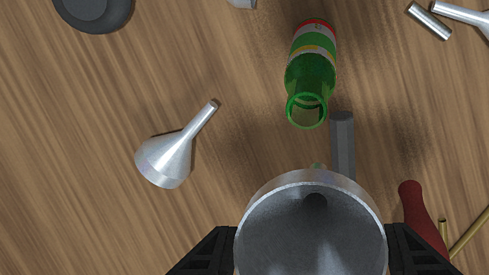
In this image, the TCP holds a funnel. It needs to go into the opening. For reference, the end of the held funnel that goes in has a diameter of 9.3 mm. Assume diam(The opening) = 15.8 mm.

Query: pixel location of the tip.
[318, 172]

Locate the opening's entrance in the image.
[306, 111]

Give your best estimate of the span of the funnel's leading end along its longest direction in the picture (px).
21

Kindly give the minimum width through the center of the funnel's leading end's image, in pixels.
20

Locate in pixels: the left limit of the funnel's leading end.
[307, 171]

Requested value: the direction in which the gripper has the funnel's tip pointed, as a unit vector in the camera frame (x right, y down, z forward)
[0.02, -0.19, 0.98]

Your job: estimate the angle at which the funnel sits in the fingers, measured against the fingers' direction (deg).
9

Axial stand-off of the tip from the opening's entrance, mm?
60 mm

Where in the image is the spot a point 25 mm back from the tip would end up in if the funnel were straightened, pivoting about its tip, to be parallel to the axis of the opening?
[316, 211]

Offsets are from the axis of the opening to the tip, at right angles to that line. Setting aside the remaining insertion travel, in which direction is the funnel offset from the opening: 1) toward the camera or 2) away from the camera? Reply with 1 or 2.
1

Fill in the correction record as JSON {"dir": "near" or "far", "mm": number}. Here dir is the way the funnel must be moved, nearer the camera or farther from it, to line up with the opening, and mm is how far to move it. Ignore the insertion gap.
{"dir": "far", "mm": 3}

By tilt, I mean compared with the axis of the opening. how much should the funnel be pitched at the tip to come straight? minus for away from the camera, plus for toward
+11°

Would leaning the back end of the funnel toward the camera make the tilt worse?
Yes

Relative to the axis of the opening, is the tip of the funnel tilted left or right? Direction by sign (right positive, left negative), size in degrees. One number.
1
